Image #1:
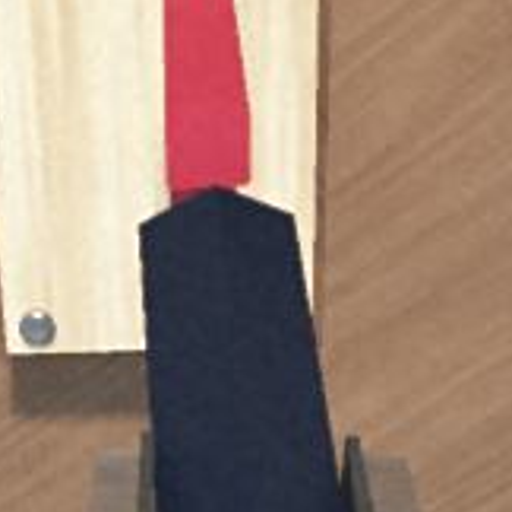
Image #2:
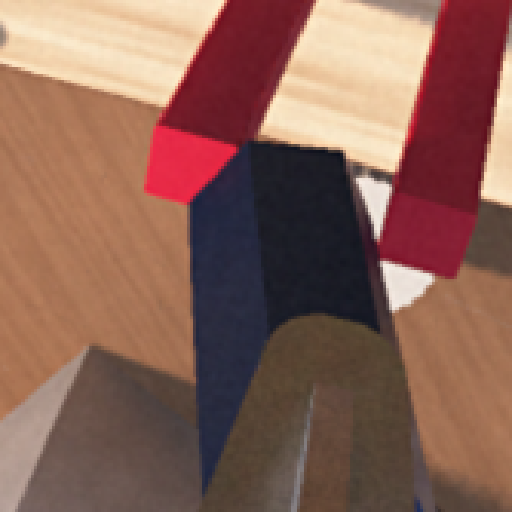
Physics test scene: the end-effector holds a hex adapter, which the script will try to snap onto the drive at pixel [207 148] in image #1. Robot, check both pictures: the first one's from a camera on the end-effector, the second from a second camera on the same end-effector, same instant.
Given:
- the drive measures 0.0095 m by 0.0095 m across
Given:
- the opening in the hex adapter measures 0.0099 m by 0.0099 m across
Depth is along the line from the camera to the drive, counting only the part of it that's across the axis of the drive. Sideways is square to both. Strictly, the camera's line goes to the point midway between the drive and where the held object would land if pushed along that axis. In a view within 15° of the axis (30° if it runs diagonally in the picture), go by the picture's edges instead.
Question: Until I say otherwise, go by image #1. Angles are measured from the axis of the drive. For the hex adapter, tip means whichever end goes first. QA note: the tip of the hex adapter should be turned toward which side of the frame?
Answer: Right
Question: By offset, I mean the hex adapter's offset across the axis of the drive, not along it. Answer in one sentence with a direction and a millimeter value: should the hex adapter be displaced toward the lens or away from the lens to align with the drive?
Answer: It should be displaced 11.0 mm toward the lens.
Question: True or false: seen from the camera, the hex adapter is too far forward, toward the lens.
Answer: False
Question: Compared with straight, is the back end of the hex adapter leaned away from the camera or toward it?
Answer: Away from the camera
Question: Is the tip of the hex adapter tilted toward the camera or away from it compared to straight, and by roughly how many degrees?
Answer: Toward the camera, 16°
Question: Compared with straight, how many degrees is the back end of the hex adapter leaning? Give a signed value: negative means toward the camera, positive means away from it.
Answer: +16°
